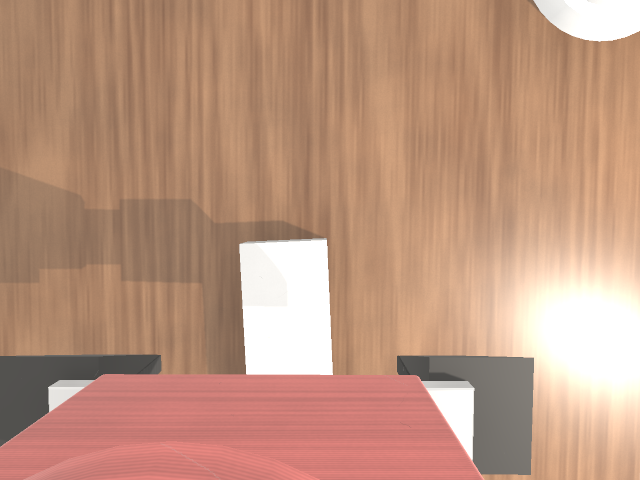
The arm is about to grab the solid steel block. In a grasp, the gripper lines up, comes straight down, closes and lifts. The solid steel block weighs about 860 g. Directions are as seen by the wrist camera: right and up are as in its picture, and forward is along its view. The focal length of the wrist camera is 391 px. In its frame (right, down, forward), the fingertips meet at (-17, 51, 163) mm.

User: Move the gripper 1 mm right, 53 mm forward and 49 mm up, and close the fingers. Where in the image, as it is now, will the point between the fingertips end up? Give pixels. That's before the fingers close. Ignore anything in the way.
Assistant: (291, 243)

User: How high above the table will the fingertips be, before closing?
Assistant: 15 mm

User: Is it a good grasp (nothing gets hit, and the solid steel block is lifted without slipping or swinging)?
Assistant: No.

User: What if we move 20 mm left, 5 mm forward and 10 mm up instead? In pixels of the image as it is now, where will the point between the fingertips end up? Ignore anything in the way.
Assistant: (234, 335)

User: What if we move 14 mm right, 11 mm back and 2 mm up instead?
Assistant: (312, 366)
